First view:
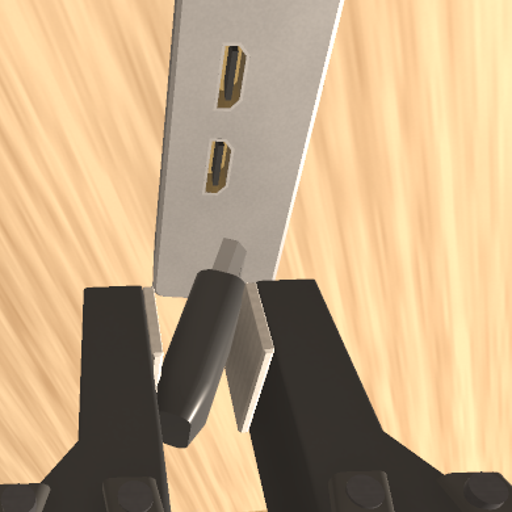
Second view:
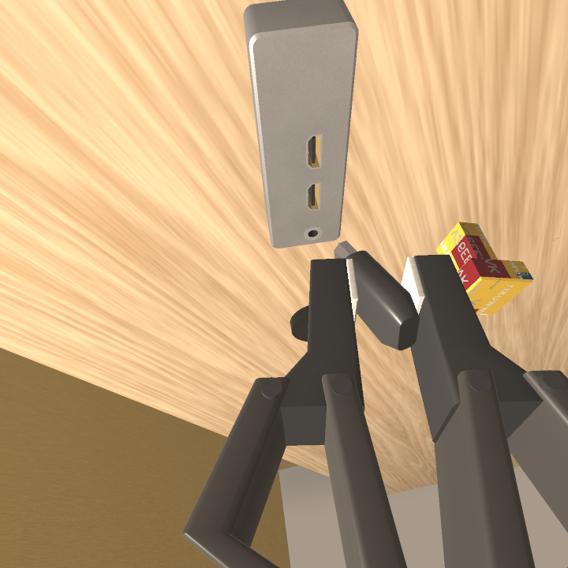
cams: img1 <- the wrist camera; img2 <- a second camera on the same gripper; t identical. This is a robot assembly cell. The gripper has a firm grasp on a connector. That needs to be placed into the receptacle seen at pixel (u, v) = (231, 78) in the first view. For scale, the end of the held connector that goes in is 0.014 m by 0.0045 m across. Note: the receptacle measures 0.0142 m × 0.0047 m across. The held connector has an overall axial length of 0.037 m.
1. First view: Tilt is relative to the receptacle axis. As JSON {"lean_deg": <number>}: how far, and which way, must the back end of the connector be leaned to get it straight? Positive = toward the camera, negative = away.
{"lean_deg": 9.9}
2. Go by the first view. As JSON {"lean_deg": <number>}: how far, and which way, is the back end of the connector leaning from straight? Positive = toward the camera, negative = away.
{"lean_deg": -9.9}
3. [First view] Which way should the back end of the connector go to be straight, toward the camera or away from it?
Toward the camera, by 9.9°.
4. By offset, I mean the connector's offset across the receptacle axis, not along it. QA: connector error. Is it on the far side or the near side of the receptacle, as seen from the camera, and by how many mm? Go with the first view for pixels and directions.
Far side, 14.6 mm
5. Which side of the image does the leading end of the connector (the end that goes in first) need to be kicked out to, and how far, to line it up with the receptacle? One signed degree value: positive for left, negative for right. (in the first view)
18.9°
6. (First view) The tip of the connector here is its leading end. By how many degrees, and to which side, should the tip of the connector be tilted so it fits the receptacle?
18.9° to the left
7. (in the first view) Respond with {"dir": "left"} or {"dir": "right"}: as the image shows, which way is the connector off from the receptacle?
{"dir": "left"}
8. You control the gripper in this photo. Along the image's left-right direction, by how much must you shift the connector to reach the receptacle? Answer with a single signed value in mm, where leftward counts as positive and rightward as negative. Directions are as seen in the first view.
-3.6 mm
